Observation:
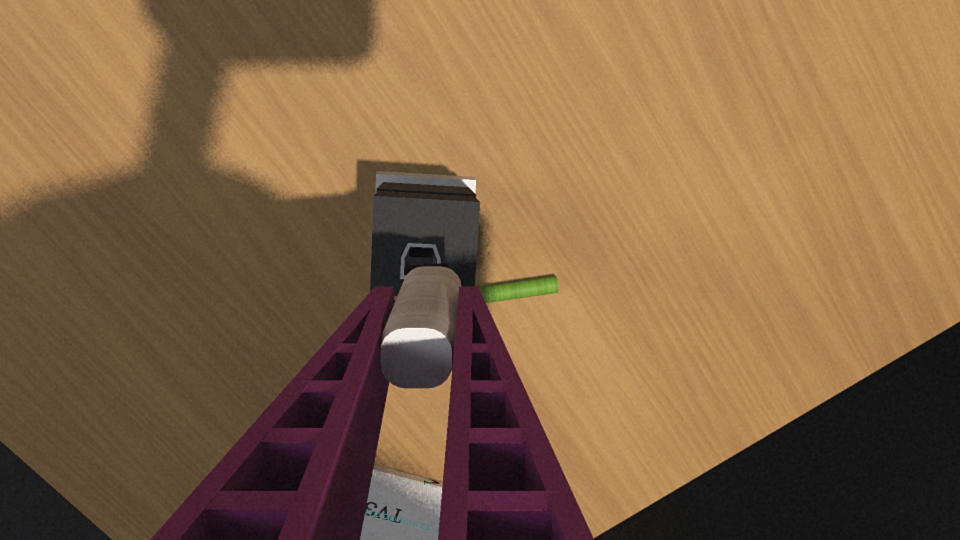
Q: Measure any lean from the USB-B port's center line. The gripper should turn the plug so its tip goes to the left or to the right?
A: So the tip goes to the left.
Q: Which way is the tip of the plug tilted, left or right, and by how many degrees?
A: Right, 5 degrees
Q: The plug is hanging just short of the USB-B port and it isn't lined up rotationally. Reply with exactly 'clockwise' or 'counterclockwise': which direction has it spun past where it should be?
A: counterclockwise
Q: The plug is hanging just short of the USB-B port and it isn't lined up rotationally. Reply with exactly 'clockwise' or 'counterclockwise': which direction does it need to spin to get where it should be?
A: clockwise
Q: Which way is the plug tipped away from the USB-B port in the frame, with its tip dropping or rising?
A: rising
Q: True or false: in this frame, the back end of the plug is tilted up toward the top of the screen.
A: False
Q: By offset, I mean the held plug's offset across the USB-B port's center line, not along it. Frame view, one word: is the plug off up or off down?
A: down
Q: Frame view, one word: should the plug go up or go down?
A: up
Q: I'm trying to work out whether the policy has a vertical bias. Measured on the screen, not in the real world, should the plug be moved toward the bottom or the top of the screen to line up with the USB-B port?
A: Top
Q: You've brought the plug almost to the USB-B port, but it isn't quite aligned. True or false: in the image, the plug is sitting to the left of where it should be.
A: False
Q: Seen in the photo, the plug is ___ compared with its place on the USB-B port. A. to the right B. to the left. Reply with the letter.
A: A
